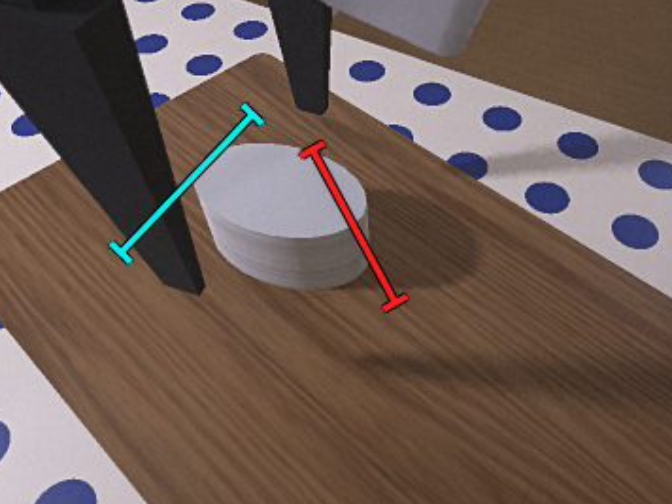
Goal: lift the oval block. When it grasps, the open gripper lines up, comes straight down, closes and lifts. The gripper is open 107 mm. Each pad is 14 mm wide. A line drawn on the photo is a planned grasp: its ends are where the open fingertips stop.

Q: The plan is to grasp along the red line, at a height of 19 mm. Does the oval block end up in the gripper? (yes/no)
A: no
